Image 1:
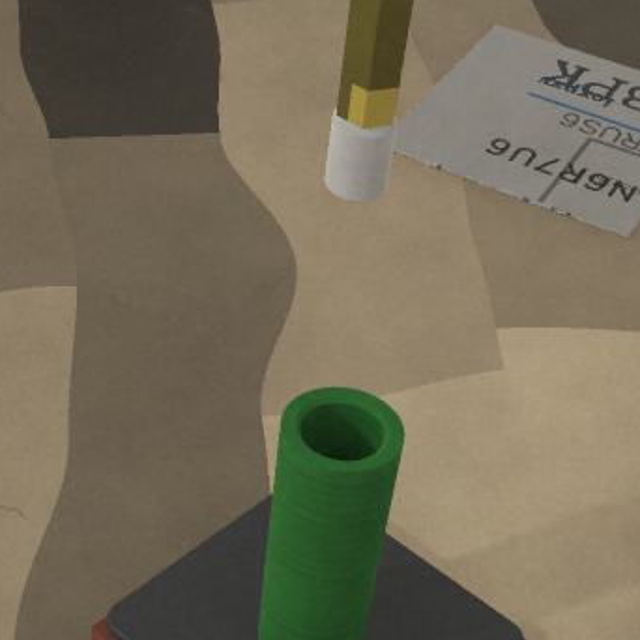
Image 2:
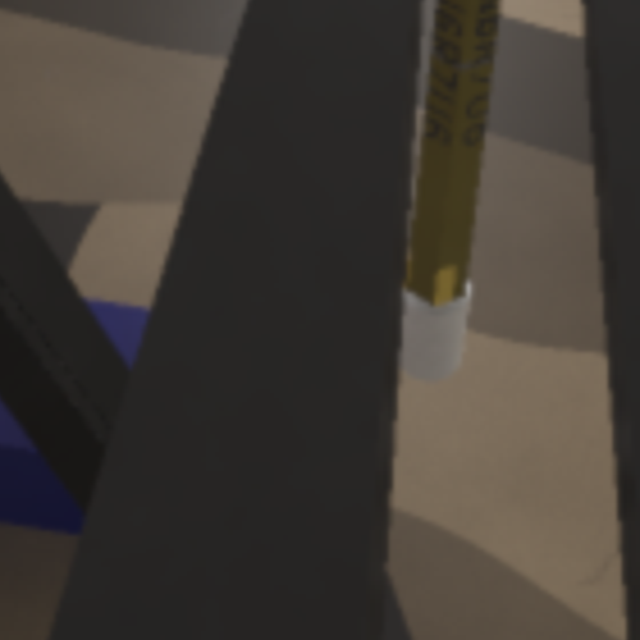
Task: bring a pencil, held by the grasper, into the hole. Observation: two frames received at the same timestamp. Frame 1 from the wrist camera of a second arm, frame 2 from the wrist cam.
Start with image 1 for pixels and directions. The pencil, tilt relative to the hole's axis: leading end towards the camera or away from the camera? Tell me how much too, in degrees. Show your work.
Leading end at (354, 189)
20 mm back along its center line: (378, 28)
If it were straight, that would be at (378, 22)
The difference has a component of 5.5 px towards the camera
At about 4.21 px/mm, that's 5.5 / 4.21 = 1.3 mm
Its rear end leans asin(1.3 / 20) = 4° that way, so its leading end points away from the camera
Answer: Away, 4°
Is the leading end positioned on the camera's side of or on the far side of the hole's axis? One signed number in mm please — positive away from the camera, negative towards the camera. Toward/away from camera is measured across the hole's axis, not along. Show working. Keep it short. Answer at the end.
Image 1: leading end at (354, 189), hole at (342, 427)
Image 2: leading end at (427, 358), hole at (292, 507)
Let g be the gap along the axis, d the offset away from image 1's camera, and s the offset to the right in image 1
s ≈ -2.8 mm
In image 1 it looks 27.5 mm out along the axis: 0.74 g + 0.67 d + 0.01 s = 27.5
In image 2 it looks 14.3 mm out along the axis: 0.61 g - 0.36 d - 0.7 s = 14.3
Solving: g = 26.9 mm, d = 11.3 mm
Answer: +11.3
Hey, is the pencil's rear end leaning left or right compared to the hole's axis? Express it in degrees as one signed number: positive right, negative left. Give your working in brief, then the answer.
Leading end at (354, 189)
20 mm back along its center line: (378, 28)
If it were straight, that would be at (378, 22)
The difference has a component of 1.2 px right
At about 9.58 px/mm, that's 1.2 / 9.58 = 0.1 mm
Its rear end leans asin(0.1 / 20) = 0° that way
Answer: 0
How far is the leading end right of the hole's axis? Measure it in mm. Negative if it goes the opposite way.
-2.8
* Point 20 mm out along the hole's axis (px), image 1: (363, 298)
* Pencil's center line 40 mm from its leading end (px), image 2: (464, 32)
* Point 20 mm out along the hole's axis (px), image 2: (316, 368)
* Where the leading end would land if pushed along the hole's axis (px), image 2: (390, 549)
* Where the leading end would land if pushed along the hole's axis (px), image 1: (329, 367)
